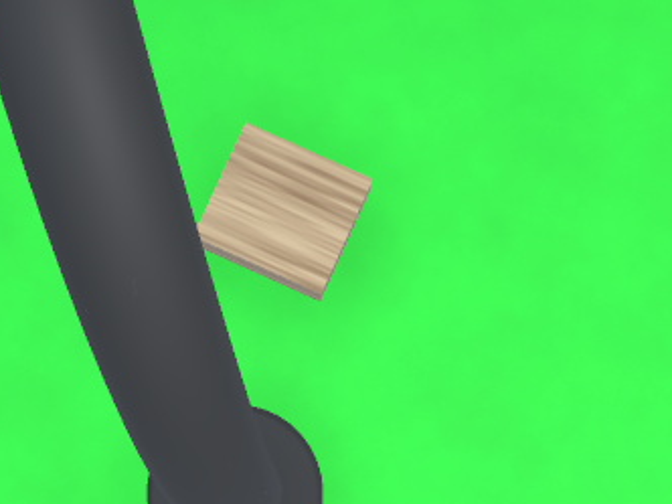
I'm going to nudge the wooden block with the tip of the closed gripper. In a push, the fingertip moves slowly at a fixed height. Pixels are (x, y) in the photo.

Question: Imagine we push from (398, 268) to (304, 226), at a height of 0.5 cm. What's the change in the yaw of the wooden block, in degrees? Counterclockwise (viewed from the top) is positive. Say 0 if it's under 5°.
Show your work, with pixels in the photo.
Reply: In the photo, it goes mostly left.
The center of mass is at (283, 213). Projected to the push's height, it's at (284, 218).
The push's line passes through the center of mass.
Pushing left, through the center of mass, slides it with almost no turn.
Answer: 0
